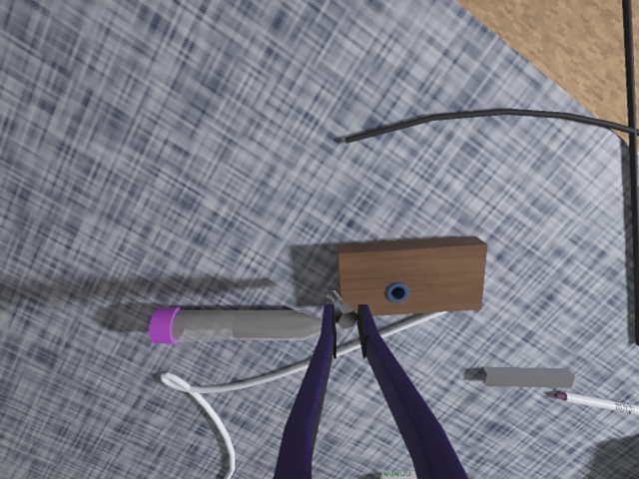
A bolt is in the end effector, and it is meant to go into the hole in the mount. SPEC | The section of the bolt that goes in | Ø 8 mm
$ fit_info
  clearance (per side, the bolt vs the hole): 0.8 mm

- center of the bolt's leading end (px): (332, 295)
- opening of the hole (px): (398, 293)
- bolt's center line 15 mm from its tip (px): (340, 307)
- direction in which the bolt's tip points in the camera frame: [-0.30, -0.33, 0.89]
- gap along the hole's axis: 0.0043 m

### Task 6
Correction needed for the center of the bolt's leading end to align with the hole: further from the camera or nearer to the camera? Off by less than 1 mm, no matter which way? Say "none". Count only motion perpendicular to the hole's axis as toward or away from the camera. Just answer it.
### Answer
further

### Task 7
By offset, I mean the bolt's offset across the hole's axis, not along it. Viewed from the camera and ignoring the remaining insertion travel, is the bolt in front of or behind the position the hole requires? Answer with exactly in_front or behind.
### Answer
in_front

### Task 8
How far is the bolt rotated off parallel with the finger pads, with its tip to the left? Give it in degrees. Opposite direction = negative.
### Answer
18

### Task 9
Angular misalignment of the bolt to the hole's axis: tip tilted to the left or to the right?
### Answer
left

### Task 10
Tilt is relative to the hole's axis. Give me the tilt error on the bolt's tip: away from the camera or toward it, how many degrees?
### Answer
Toward the camera, 7°

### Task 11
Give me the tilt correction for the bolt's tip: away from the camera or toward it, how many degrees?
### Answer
Away from the camera, 7°
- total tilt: 18°
